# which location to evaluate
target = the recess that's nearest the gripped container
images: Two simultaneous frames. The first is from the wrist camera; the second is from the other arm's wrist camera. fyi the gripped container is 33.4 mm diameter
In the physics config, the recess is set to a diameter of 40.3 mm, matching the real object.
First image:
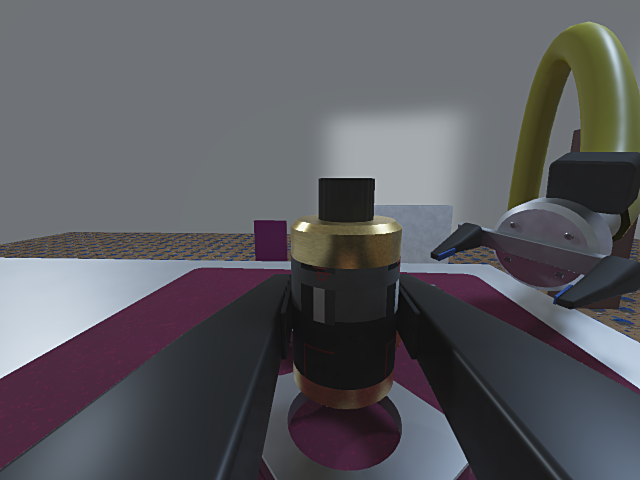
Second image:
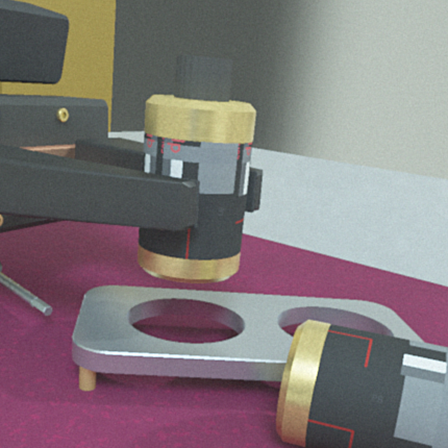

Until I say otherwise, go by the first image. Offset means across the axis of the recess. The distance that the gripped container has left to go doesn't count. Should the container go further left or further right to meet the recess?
right
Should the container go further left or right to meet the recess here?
right
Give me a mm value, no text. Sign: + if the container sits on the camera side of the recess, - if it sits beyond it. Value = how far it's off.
1.8
